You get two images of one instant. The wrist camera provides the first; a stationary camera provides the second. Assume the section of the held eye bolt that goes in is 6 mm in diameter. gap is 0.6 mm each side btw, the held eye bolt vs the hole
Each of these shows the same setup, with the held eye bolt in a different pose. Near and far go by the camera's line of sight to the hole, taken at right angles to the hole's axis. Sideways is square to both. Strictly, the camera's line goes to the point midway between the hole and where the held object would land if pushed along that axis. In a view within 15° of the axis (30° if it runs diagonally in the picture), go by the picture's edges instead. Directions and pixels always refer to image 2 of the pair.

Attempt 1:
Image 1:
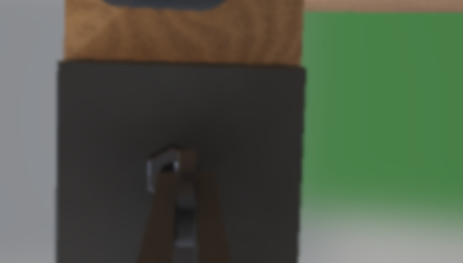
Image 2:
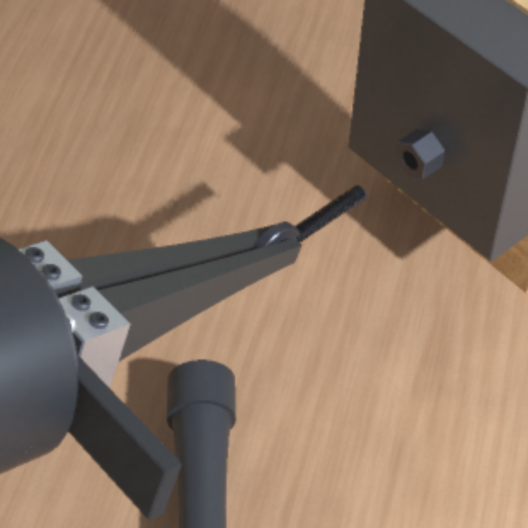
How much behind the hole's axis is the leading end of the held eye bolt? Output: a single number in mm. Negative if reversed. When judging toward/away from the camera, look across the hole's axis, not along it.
7

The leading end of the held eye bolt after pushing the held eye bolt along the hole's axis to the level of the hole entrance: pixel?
(399, 166)

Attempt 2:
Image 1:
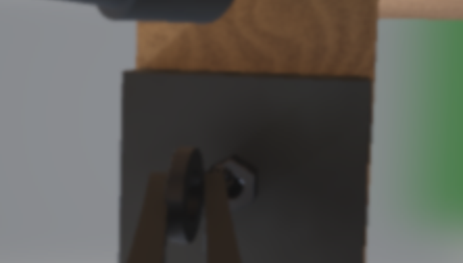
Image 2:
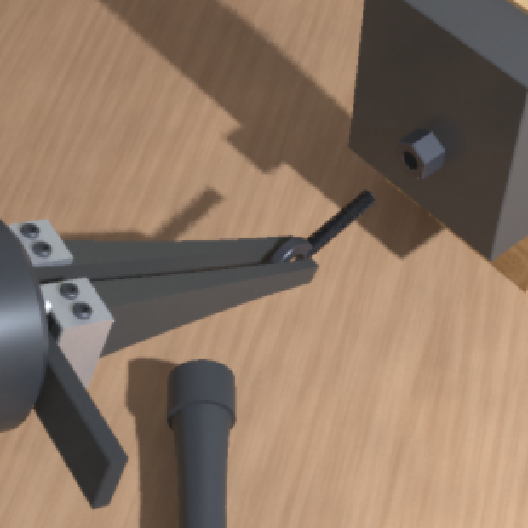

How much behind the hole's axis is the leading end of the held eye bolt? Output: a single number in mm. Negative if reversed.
5

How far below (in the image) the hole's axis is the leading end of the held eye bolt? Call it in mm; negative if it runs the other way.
3

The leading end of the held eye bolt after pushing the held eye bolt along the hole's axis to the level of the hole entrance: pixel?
(407, 171)

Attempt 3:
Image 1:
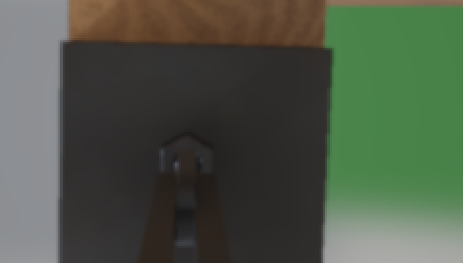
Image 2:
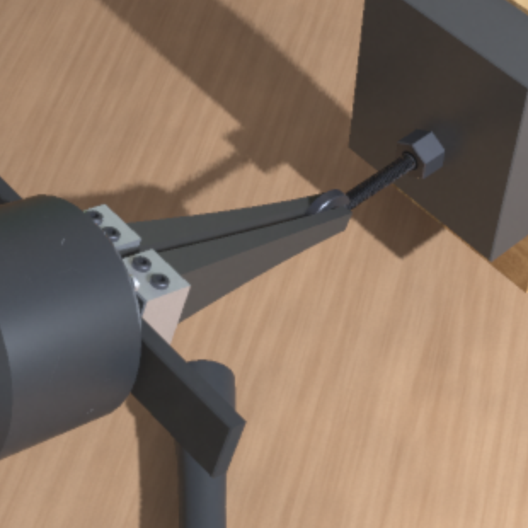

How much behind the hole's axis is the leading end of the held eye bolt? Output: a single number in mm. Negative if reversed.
0

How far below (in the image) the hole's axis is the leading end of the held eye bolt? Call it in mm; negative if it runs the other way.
0

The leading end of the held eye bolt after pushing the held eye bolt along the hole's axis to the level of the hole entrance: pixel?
(409, 160)

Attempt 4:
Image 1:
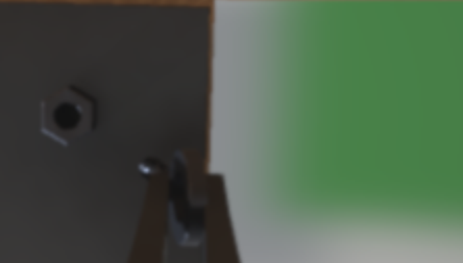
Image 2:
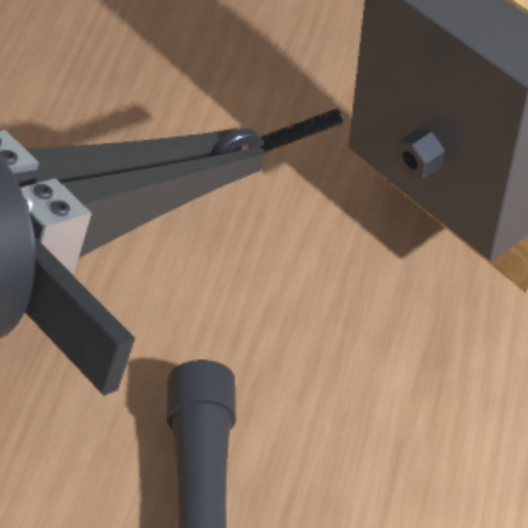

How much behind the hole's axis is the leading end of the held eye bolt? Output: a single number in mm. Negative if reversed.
3

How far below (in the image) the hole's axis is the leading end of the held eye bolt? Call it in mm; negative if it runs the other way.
-26

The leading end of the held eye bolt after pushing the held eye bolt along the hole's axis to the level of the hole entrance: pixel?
(365, 100)
